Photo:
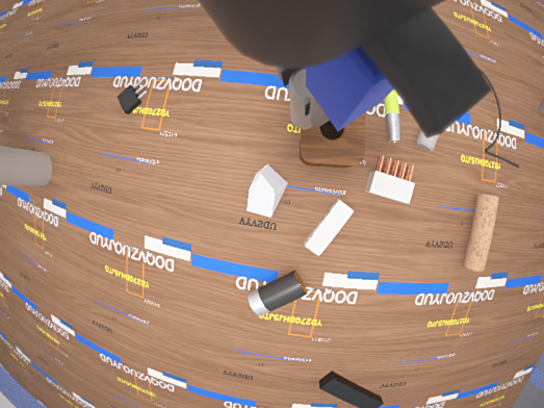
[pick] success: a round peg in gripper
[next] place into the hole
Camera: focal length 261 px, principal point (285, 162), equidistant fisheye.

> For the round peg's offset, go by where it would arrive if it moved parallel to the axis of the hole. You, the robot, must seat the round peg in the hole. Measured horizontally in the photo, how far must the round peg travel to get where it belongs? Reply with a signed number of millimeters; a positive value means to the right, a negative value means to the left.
+23.6 mm
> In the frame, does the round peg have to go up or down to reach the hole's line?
It has to go down in the frame.
